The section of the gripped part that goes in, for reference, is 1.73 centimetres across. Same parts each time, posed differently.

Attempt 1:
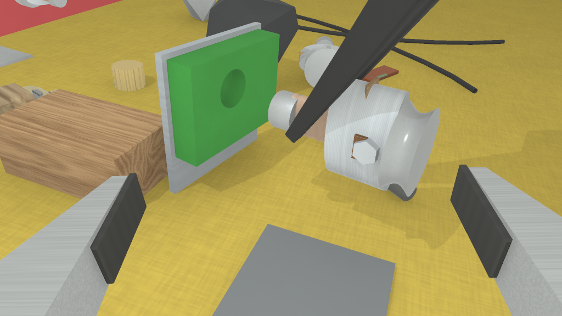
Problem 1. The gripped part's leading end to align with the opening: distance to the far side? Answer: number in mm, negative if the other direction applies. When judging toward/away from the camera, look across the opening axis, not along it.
1.1

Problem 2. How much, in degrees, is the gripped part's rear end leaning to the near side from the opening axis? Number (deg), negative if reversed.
1

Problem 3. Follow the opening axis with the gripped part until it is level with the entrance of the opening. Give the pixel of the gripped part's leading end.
[231, 91]

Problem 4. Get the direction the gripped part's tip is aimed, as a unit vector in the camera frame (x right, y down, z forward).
[-0.84, -0.31, 0.45]

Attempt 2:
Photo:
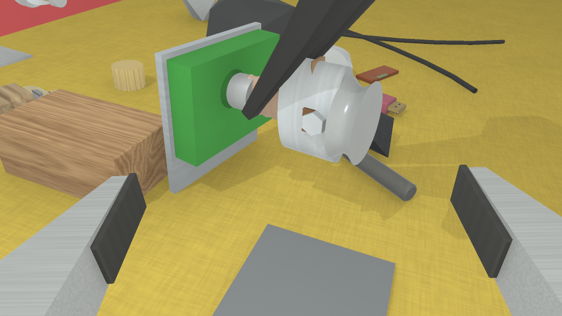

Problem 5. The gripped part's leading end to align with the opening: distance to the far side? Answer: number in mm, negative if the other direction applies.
0.0

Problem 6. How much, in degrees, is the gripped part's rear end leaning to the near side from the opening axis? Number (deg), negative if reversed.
0

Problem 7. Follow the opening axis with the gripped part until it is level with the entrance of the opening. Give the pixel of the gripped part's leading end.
[233, 88]

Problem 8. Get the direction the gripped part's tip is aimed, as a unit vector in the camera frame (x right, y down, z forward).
[-0.85, -0.28, 0.44]

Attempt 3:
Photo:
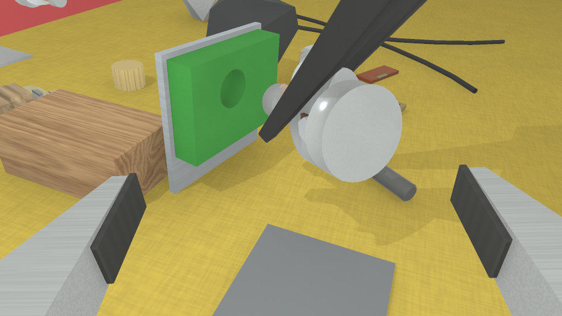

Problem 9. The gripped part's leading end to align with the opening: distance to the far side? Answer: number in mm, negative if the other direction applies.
-10.8

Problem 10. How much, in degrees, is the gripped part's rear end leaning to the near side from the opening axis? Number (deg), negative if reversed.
32

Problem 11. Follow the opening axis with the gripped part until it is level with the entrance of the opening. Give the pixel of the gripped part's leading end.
[245, 90]

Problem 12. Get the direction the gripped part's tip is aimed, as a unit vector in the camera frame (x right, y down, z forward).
[-0.47, -0.30, 0.83]

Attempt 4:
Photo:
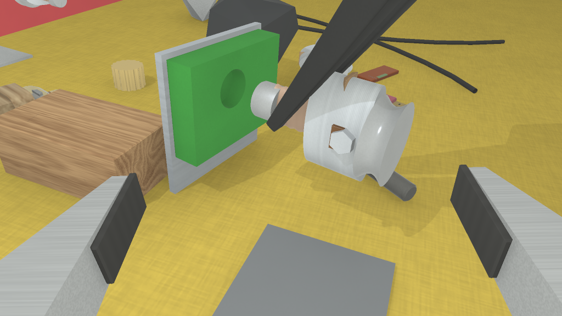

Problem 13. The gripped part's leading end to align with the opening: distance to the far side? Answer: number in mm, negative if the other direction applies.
0.0

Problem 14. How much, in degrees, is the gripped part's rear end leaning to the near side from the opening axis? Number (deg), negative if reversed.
0

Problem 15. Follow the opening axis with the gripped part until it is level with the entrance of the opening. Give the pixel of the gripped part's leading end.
[233, 88]

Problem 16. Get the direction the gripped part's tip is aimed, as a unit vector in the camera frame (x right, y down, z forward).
[-0.84, -0.34, 0.43]

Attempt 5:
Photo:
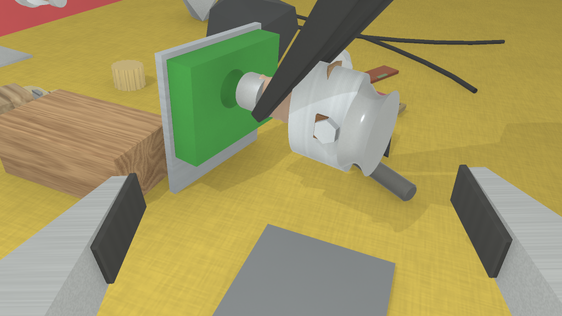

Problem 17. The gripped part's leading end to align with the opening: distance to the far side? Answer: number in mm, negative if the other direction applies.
4.6

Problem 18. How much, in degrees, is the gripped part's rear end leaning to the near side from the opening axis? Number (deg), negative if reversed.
0

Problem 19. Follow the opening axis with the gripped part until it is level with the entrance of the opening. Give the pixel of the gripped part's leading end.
[229, 83]

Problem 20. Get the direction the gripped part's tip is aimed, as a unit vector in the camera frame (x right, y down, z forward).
[-0.84, -0.34, 0.43]

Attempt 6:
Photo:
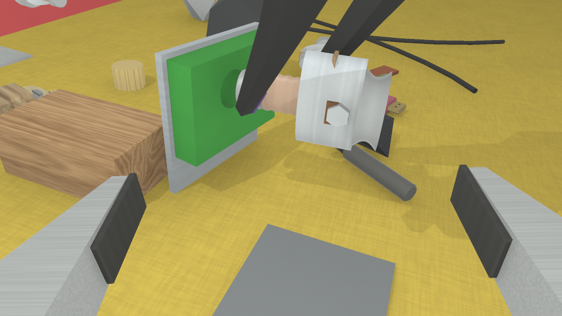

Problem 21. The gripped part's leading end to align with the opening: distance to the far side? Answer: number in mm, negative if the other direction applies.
2.6

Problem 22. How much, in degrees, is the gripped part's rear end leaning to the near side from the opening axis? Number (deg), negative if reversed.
-16

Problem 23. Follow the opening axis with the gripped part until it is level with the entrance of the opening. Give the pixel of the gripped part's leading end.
[231, 83]

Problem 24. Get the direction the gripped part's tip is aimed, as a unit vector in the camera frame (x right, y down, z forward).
[-0.96, -0.20, 0.18]

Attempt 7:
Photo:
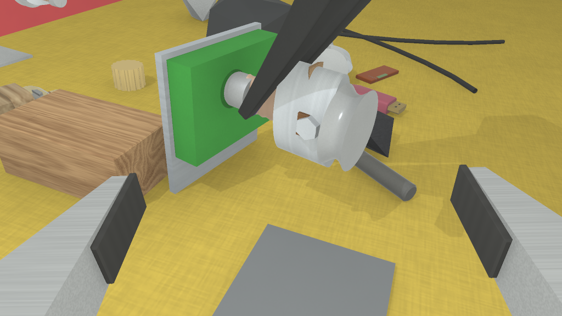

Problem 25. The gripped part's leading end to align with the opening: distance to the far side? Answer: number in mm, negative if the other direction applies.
-0.7

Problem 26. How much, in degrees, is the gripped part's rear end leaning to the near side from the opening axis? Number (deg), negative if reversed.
0

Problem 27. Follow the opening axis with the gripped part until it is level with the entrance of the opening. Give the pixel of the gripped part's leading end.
[234, 88]

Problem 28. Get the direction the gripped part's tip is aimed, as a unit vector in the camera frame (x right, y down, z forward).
[-0.84, -0.35, 0.43]

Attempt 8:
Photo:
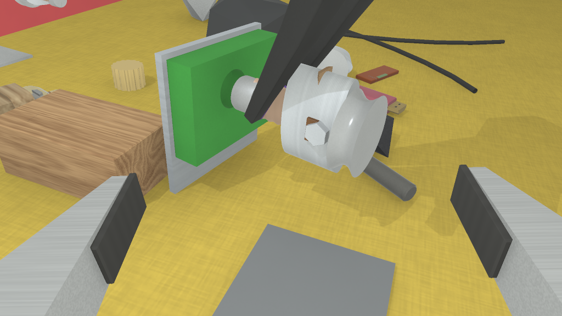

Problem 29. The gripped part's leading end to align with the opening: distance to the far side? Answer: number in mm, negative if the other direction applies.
-0.2

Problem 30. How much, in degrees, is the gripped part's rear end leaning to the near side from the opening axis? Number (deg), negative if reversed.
0

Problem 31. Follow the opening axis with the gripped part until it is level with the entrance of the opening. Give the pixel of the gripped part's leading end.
[233, 89]

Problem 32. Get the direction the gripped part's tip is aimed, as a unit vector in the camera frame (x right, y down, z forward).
[-0.84, -0.35, 0.42]
